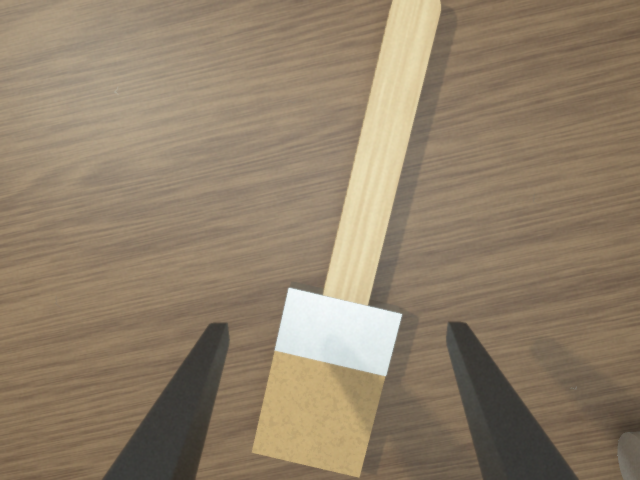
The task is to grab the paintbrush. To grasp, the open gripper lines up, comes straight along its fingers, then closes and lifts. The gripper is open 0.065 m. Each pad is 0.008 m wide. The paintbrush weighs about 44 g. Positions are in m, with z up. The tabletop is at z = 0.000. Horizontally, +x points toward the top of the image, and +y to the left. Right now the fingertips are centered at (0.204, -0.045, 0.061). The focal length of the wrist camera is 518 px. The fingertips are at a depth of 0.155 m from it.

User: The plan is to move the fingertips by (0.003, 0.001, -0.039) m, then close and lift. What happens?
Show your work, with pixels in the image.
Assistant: Open fingertips: (247, 291) and (421, 290)
Their height above the table: 0.022 m
Way in: clear.
Between the pads: nothing. They close 0.008 m short of it.
Answer: The fingers miss it, and close on air.
